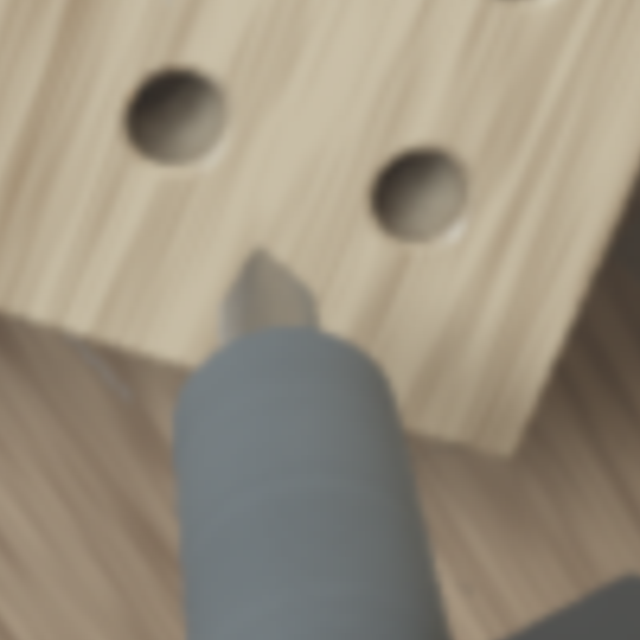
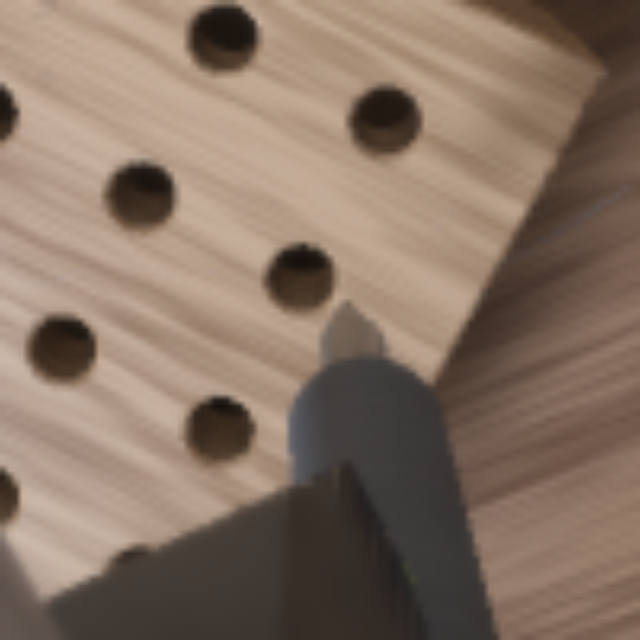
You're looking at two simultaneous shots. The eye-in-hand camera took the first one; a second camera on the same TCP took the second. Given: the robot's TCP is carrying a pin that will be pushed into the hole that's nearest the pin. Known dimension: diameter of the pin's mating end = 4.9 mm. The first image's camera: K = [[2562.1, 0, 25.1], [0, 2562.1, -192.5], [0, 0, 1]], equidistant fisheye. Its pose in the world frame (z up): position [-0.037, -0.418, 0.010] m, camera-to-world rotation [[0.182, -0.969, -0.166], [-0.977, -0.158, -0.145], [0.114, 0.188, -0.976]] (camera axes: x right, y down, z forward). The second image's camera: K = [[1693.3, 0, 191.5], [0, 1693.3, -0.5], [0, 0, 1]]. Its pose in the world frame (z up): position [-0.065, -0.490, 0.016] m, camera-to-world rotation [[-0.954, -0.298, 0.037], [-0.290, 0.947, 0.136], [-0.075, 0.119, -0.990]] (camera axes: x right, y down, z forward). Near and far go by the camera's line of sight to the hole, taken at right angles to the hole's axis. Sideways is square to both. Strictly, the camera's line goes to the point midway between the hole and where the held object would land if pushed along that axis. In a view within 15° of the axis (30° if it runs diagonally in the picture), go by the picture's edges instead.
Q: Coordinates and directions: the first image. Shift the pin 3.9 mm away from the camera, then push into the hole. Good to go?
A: Not yet. That move goes the wrong way. Swing the pin's back end 8.7° right, pivoting on its leading end. Shift the pin 3.9 mm toward the camera. Then push it straight in.
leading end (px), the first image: x=258, y=251
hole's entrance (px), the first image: x=177, y=121
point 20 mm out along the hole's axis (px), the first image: x=247, y=245
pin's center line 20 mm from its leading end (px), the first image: x=287, y=436
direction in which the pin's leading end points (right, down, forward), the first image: [0.02, -0.26, 0.97]
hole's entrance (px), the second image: x=303, y=279
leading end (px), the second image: x=345, y=303
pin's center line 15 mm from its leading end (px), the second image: x=360, y=396
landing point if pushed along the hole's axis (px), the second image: x=343, y=259
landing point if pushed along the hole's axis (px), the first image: x=214, y=173
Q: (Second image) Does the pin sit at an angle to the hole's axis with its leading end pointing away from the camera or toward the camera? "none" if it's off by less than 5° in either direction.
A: toward
